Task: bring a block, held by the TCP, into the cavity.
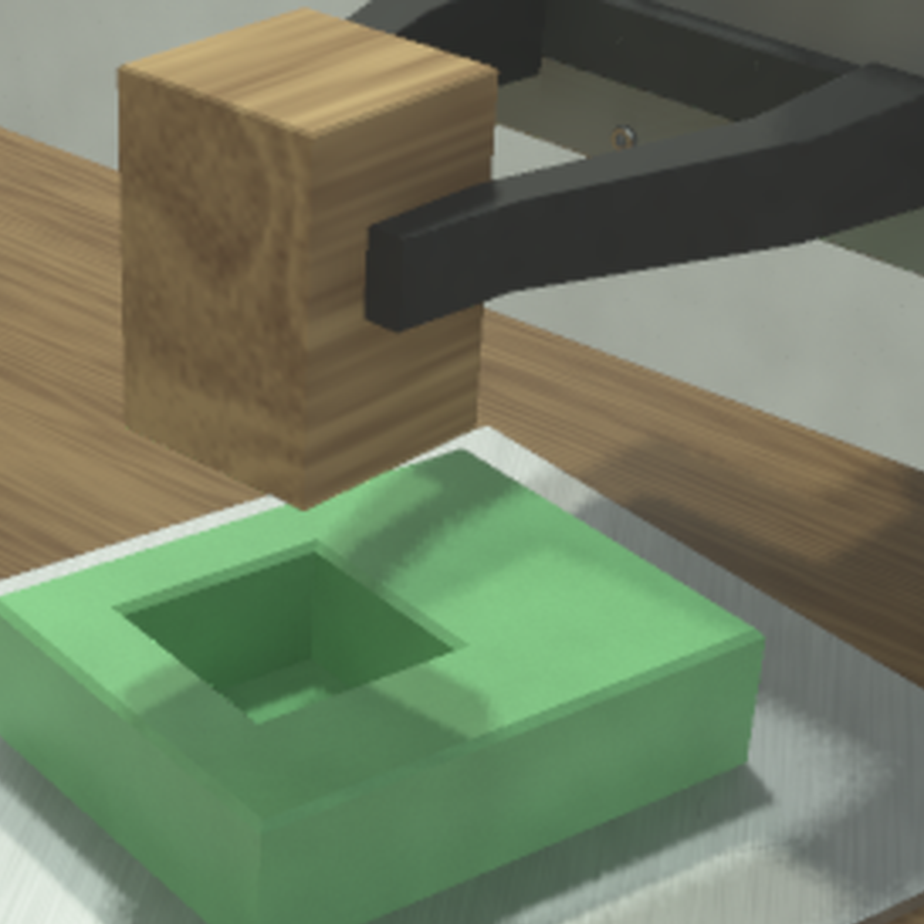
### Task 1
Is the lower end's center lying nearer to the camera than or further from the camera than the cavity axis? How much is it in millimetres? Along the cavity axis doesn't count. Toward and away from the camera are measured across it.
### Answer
Nearer, 2 mm

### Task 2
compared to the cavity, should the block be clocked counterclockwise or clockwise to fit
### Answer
clockwise

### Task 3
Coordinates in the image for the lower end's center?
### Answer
(300, 430)

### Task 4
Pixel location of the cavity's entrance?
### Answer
(288, 626)

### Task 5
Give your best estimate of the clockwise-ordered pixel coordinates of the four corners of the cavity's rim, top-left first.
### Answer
(122, 608), (315, 544), (458, 644), (259, 717)

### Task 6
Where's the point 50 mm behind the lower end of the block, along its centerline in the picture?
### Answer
(307, 114)

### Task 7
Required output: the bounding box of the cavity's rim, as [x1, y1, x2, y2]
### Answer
[122, 544, 458, 717]

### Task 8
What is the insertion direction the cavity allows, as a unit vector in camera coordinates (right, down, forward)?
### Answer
[-0.02, 0.82, 0.57]

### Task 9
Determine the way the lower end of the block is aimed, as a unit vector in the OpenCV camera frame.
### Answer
[-0.01, 0.82, 0.57]

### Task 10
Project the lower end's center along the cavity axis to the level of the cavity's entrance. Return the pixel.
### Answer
(294, 631)

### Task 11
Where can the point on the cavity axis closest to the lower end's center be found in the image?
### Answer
(294, 426)
